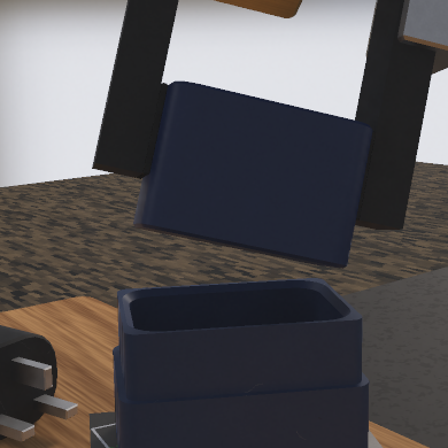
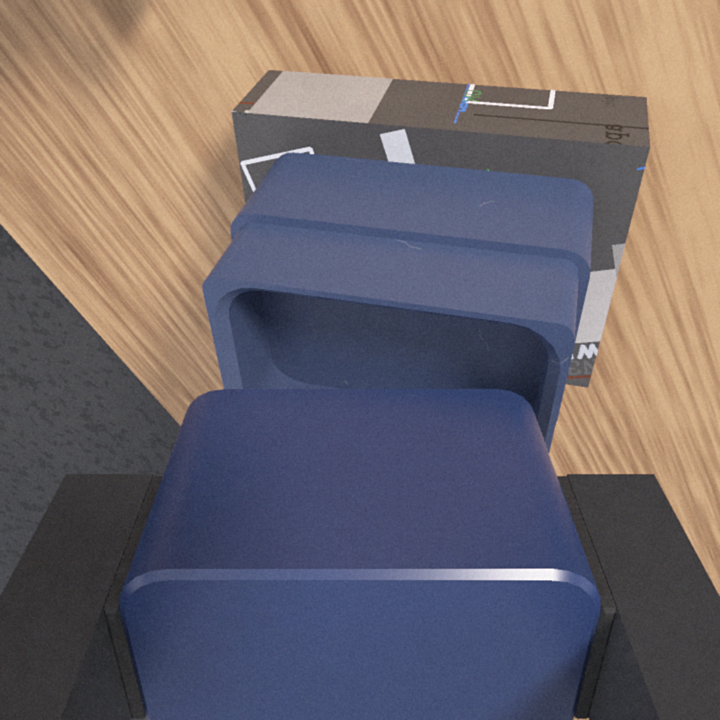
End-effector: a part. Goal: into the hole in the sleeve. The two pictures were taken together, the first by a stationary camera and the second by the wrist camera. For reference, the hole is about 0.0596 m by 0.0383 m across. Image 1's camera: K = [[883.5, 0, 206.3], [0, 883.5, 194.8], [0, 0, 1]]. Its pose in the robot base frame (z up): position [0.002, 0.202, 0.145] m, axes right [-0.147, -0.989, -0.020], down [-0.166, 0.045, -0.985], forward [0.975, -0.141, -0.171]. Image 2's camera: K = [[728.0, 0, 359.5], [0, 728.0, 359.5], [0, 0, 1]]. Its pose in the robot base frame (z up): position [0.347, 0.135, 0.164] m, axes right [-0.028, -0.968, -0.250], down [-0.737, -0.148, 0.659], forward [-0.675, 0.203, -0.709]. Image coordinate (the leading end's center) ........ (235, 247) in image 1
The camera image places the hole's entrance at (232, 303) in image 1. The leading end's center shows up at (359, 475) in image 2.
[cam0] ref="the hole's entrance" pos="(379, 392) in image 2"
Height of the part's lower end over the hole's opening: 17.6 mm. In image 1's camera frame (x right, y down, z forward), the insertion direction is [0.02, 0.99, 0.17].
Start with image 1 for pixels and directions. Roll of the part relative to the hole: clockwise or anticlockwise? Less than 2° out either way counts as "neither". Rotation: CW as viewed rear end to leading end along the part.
neither
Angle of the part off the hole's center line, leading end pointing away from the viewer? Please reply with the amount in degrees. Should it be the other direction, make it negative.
-14
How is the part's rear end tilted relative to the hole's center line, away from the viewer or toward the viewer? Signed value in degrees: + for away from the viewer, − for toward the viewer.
14
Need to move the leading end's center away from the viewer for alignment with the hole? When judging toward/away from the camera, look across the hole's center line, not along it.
Yes
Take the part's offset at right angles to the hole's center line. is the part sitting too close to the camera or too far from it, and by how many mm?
too close to the camera, 3 mm
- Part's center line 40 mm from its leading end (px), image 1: (262, 112)
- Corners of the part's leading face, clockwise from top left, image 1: (133, 227), (144, 227), (349, 269), (312, 264)
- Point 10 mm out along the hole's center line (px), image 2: (366, 430)
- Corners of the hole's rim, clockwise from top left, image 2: (218, 291), (554, 338), (525, 483), (246, 432)
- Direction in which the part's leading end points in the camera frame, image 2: [0.00, -0.51, 0.86]
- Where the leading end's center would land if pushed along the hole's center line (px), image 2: (382, 404)
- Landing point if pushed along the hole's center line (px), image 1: (236, 306)
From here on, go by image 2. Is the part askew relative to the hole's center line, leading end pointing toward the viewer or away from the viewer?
Away
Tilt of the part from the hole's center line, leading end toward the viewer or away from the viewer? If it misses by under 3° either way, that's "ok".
Away
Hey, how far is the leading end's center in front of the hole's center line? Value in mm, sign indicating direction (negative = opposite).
-3
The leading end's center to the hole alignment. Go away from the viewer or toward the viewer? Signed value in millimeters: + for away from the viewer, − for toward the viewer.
-3
